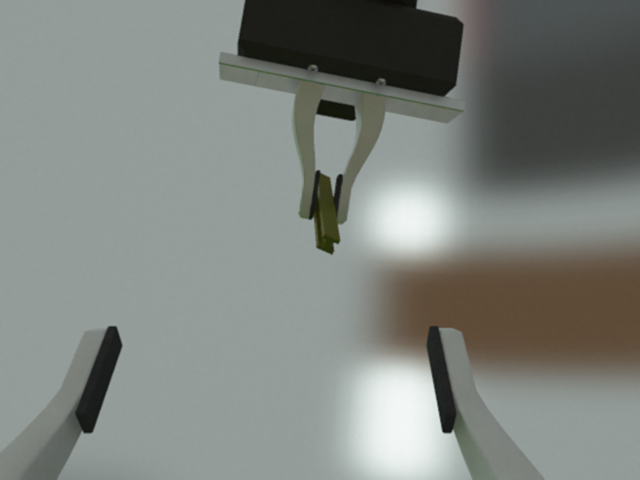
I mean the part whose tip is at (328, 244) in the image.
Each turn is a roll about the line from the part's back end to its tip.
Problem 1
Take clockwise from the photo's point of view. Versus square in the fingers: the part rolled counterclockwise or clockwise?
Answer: Clockwise

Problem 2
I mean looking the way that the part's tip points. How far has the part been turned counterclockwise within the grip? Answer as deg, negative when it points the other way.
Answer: 16

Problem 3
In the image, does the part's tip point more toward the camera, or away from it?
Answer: Toward
